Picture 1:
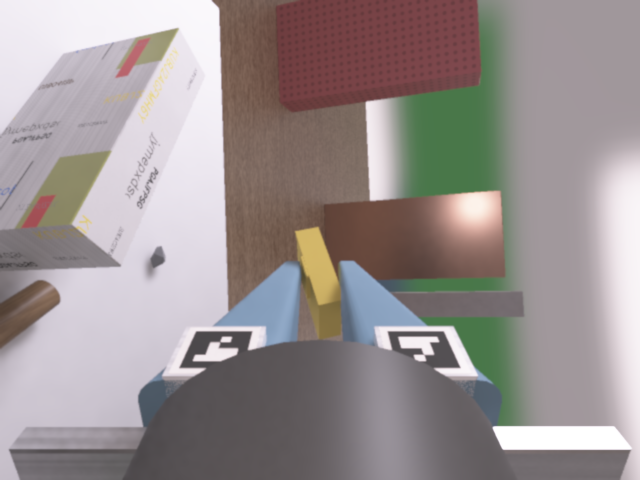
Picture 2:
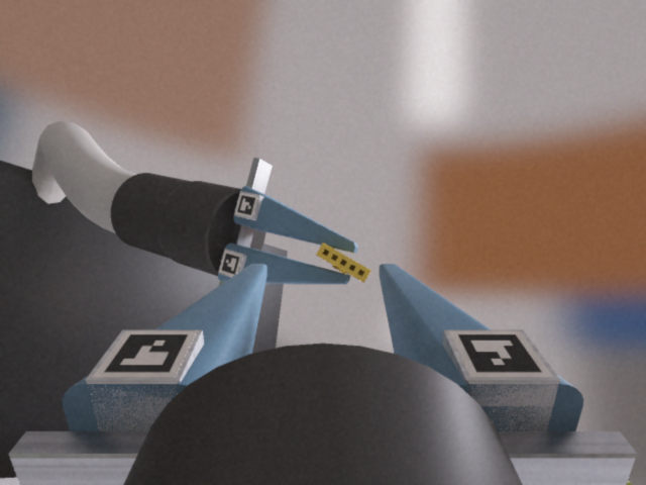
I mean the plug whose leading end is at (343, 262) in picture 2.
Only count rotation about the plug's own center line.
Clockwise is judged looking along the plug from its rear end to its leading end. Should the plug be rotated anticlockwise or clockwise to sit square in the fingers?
Clockwise
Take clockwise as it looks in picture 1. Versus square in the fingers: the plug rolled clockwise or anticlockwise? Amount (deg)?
15.0° anticlockwise
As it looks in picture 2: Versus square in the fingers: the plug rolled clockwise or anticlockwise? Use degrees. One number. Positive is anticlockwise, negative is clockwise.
-15.0
